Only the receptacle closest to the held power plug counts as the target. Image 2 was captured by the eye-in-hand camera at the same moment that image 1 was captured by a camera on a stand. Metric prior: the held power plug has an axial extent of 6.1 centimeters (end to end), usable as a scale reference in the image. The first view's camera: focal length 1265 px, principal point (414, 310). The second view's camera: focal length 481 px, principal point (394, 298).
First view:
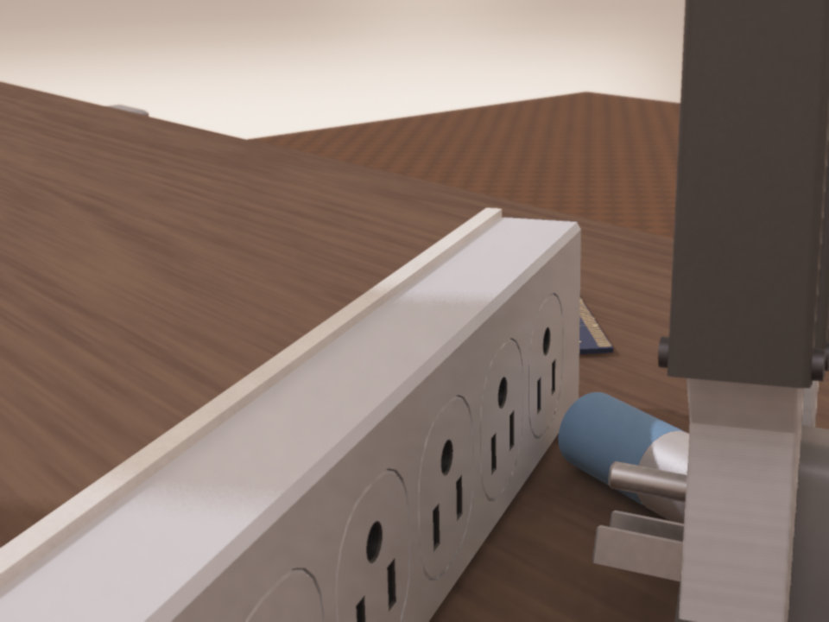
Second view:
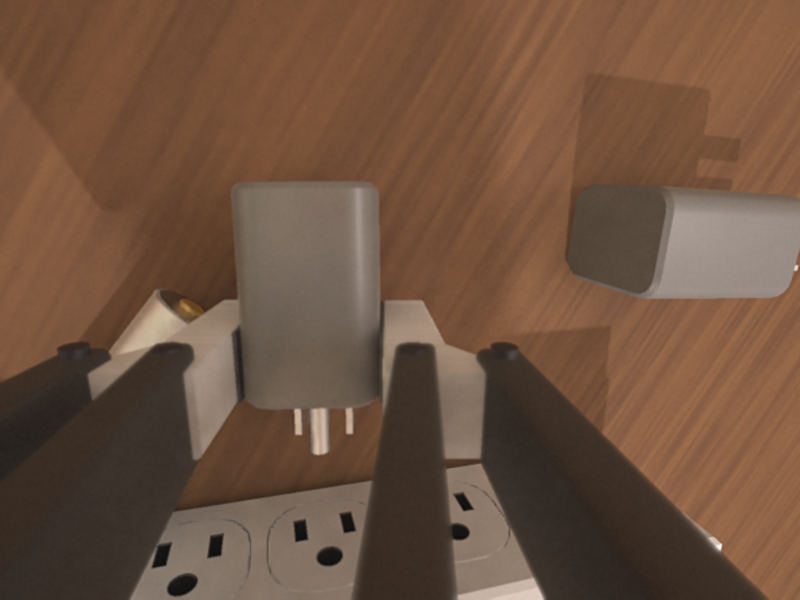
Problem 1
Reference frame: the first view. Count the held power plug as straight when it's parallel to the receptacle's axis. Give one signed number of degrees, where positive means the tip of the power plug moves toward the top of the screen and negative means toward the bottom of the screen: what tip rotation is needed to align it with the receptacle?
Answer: -3.2
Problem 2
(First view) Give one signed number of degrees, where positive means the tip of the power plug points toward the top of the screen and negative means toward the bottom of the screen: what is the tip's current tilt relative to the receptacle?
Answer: 3.2
